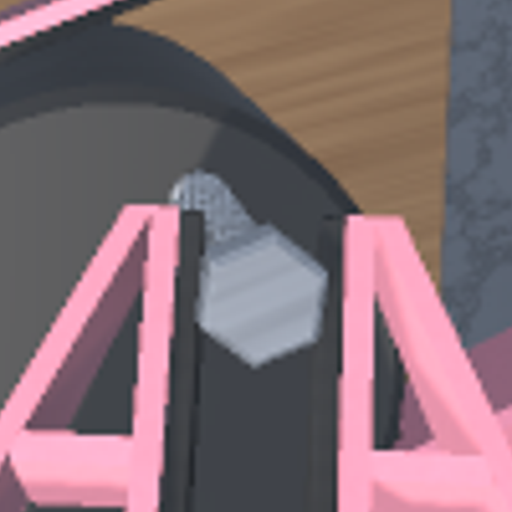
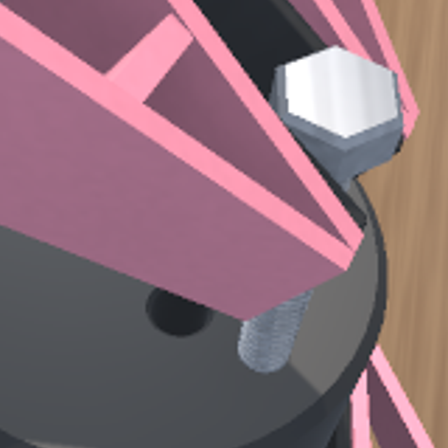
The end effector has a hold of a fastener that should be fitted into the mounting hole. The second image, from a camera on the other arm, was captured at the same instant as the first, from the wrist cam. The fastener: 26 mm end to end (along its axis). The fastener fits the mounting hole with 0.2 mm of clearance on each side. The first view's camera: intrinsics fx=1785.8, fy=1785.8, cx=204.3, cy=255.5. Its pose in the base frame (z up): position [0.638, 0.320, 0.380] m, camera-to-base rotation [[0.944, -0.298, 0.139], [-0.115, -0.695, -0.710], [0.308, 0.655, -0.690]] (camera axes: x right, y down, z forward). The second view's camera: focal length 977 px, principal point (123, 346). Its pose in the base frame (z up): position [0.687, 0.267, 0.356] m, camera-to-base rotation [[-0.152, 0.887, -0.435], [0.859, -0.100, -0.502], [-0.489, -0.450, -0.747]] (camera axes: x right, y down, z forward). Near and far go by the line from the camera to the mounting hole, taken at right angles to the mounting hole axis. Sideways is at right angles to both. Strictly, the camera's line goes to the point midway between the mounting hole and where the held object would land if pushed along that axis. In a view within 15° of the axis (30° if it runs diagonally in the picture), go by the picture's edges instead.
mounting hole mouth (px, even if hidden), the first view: (182, 302)
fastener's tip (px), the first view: (198, 200)
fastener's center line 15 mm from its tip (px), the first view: (233, 253)
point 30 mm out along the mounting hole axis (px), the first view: (256, 455)
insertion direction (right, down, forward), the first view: [-0.14, -0.23, 0.96]
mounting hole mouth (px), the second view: (180, 308)
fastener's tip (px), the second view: (263, 350)
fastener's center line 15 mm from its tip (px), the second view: (300, 225)
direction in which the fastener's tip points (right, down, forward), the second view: [-0.03, 0.50, 0.86]
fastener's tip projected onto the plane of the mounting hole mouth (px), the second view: (262, 352)
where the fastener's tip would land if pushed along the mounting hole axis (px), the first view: (198, 199)

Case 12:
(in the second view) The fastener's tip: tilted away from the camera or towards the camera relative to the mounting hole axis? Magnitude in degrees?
0.0 degrees

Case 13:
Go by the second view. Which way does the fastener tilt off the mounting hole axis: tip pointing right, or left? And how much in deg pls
0.0 degrees

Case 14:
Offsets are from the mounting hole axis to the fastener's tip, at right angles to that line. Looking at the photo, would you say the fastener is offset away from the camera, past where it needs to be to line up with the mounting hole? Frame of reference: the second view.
No

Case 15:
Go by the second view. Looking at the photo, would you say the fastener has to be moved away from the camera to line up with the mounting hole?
Yes

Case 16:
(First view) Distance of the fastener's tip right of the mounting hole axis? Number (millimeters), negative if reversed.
4.2

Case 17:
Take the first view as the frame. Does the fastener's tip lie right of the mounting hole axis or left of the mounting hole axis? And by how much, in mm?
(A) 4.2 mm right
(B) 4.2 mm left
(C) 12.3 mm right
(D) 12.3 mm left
A
